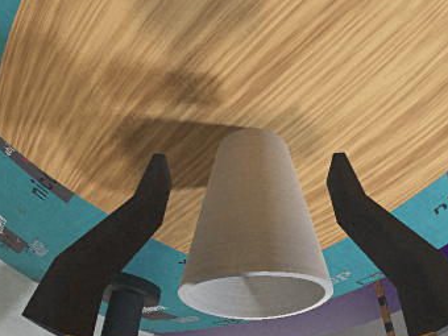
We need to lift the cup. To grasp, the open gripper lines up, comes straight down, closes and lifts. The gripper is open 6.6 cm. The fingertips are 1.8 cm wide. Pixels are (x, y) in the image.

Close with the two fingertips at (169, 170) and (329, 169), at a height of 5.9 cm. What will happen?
The fingers miss it, and close on air.
